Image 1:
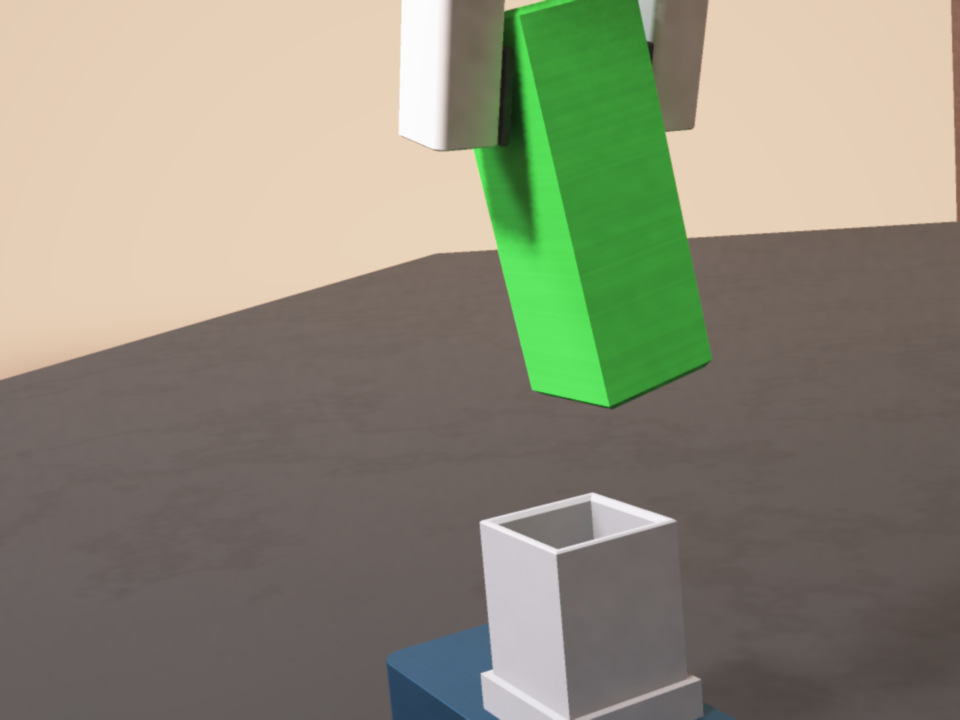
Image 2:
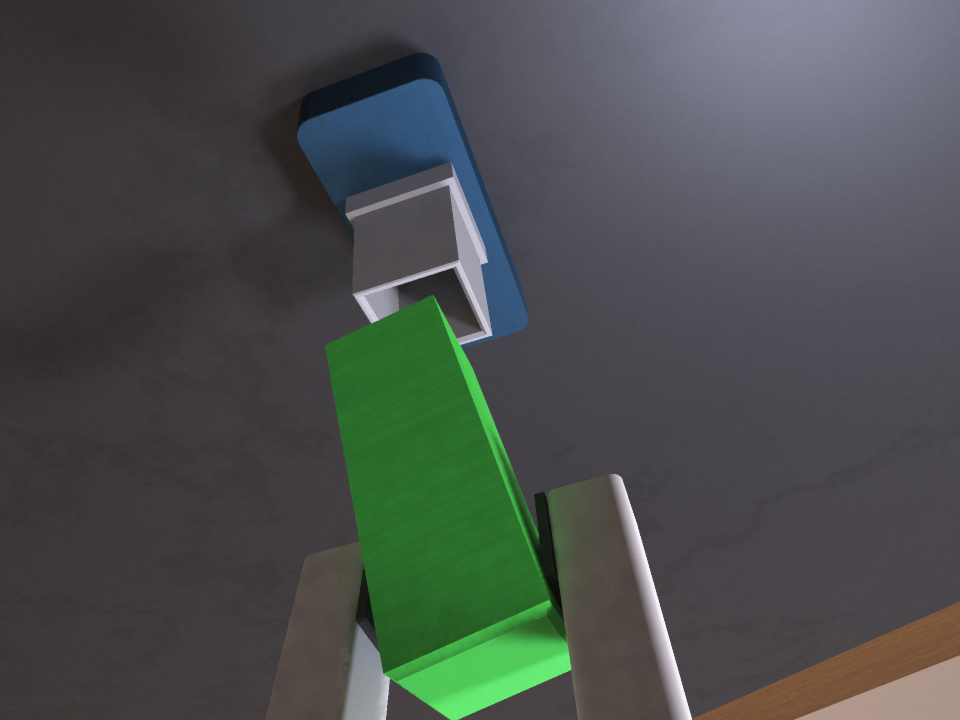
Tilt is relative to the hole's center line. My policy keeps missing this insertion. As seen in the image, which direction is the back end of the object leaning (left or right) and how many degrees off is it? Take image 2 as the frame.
Right, 10 degrees
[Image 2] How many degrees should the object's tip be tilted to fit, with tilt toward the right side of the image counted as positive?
10°
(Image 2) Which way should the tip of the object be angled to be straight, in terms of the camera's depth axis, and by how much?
Toward the camera, 4°
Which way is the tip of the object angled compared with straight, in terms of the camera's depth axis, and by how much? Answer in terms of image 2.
Away from the camera, 4°
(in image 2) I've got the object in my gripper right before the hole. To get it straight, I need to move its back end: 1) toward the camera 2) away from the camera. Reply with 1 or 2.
2
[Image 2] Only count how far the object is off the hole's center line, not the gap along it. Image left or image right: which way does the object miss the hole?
Image left
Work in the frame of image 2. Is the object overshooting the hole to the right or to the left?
left
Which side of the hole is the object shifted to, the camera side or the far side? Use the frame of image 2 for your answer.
The camera side, 19.1 mm.
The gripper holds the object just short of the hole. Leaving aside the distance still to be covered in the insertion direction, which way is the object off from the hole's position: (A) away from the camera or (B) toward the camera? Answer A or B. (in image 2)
B
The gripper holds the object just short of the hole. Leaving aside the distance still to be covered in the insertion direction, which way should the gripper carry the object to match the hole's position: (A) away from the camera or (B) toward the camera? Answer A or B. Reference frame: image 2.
A
